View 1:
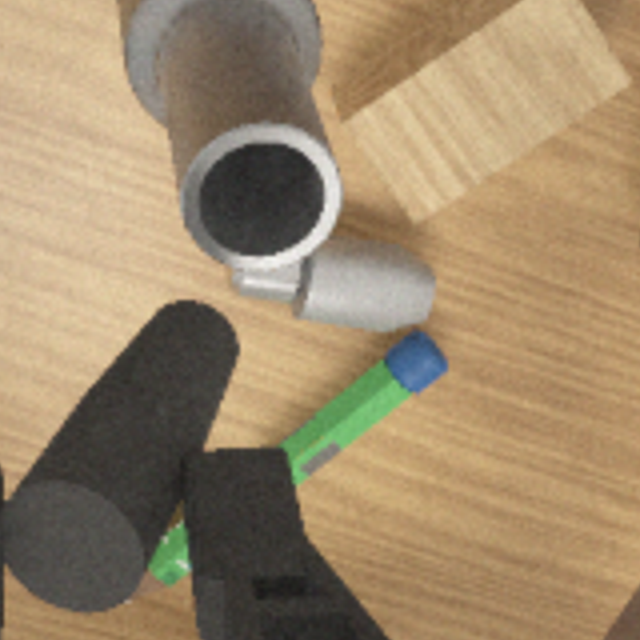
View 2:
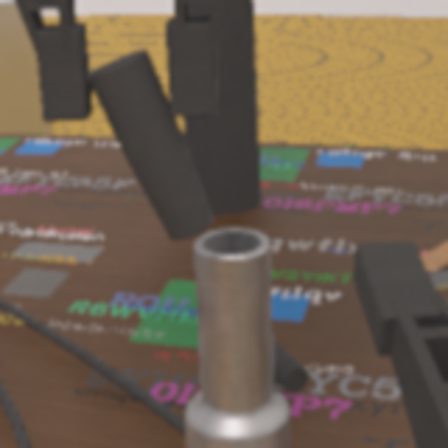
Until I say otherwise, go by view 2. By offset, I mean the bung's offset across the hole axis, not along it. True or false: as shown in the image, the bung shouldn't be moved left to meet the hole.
True
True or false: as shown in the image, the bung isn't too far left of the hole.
False
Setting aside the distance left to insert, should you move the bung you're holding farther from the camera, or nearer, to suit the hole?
Farther
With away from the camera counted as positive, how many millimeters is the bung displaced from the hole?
-13.1 mm
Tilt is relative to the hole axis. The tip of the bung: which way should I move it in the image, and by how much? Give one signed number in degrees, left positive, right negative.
20.3°
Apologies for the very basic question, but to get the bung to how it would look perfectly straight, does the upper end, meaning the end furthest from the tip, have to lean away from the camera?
No
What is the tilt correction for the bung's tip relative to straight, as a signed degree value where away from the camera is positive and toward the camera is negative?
+2.6°
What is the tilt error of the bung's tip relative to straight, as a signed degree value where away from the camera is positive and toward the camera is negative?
-2.6°
